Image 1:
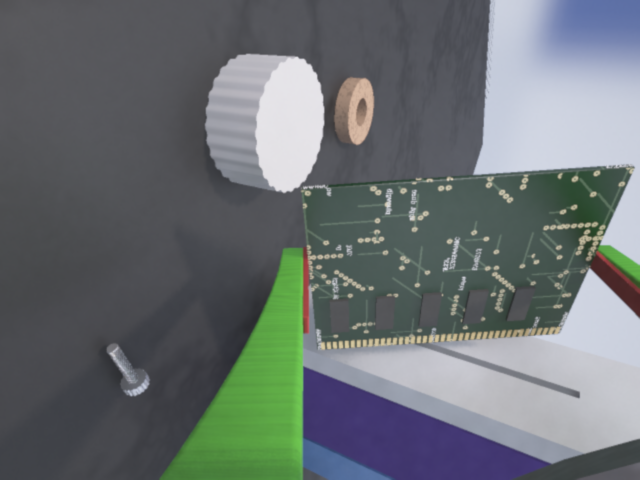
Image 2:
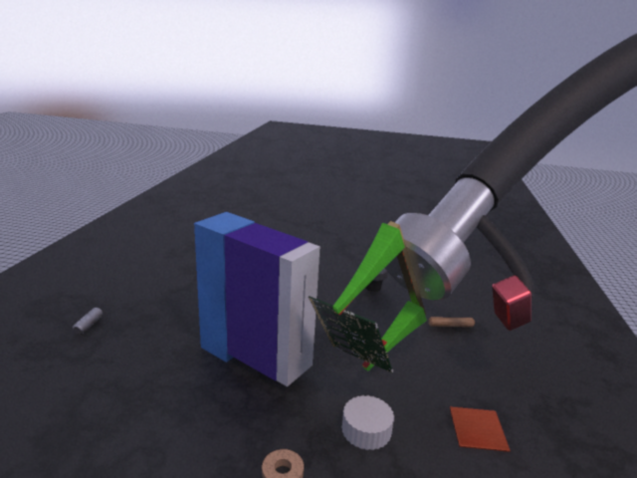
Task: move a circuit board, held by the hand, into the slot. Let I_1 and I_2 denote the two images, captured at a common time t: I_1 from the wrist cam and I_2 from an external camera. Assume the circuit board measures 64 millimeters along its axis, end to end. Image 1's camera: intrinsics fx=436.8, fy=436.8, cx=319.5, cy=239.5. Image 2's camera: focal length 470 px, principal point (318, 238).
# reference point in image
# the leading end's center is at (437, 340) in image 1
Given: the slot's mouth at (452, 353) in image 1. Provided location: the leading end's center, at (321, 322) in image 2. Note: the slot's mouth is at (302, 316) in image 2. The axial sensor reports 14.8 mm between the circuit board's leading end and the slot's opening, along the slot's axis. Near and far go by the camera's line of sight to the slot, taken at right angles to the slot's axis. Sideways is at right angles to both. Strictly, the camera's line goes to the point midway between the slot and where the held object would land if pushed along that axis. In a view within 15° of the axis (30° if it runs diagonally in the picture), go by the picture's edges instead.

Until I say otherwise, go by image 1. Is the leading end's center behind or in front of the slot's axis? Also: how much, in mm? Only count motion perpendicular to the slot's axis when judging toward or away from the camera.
7.1 mm in front

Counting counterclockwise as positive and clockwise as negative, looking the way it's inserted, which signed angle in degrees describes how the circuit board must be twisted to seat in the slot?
-29.5°

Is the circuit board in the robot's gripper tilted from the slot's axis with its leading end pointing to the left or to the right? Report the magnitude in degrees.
2.3° left
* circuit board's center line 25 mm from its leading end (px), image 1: (446, 288)
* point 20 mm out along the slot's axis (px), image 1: (458, 317)
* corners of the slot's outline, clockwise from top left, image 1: (353, 318), (577, 390), (576, 397), (350, 323)
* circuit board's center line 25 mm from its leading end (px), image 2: (345, 332)
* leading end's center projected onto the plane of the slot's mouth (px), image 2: (308, 316)
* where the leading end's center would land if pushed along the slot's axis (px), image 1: (434, 366)

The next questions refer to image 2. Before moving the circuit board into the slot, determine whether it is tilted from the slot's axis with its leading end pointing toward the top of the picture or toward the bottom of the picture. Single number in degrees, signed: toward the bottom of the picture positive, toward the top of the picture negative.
+1.2

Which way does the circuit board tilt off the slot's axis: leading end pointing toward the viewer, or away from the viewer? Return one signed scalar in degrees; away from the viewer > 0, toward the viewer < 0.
+2.0

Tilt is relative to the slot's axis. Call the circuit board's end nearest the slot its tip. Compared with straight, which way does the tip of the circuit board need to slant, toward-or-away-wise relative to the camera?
Toward the camera
